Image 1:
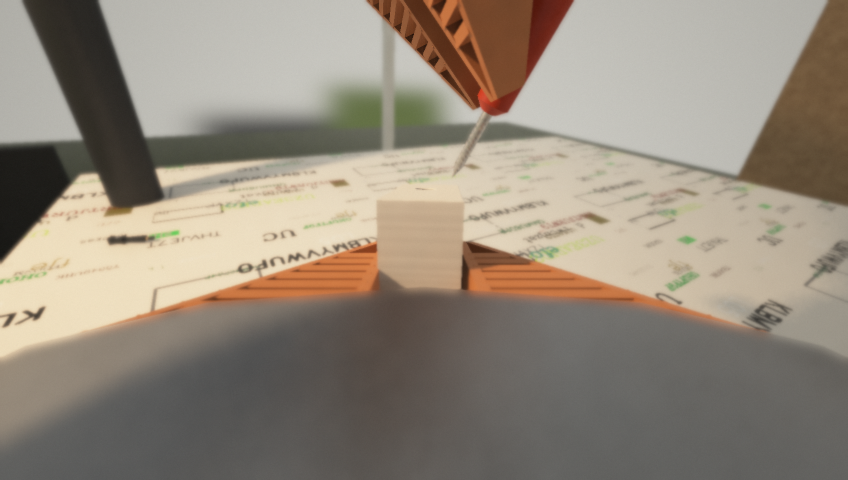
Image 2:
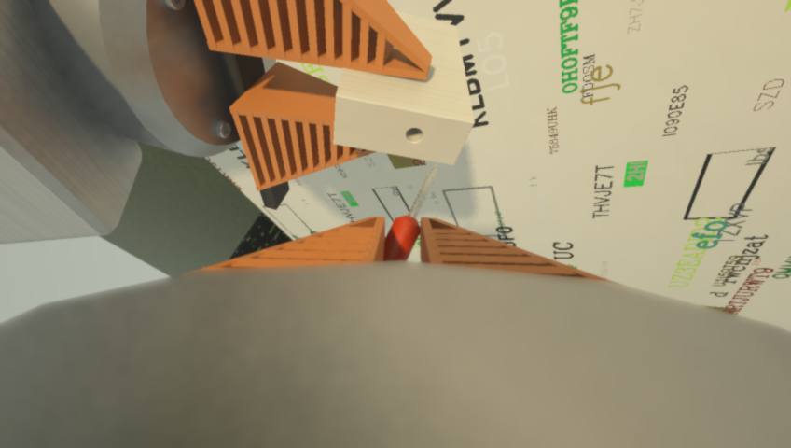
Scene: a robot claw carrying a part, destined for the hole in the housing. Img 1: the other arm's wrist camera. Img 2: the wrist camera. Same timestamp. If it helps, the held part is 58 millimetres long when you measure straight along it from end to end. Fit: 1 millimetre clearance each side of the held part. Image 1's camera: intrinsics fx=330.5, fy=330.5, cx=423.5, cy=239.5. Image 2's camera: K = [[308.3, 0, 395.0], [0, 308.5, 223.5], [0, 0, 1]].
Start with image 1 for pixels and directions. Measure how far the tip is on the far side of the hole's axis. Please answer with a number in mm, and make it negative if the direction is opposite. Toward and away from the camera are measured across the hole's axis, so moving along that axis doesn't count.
7.6
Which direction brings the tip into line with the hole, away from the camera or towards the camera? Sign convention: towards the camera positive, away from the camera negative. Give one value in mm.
7.6
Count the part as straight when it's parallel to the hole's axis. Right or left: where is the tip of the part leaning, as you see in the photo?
left
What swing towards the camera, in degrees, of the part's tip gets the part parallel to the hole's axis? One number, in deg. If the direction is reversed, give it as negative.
21.9
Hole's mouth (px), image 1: (425, 188)
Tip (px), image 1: (452, 177)
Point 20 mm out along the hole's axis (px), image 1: (427, 88)
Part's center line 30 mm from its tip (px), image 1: (526, 42)
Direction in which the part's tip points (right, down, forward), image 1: [-0.41, 0.73, 0.55]
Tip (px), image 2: (437, 163)
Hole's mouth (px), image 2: (414, 135)
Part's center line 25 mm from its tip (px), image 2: (396, 249)
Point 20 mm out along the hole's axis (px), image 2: (414, 197)
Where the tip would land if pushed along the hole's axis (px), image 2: (437, 158)
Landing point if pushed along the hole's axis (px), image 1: (451, 186)
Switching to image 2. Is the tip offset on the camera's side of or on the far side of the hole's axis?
Far side
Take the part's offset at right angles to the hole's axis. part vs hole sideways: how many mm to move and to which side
5.6 mm, left
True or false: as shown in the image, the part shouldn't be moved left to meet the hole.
False
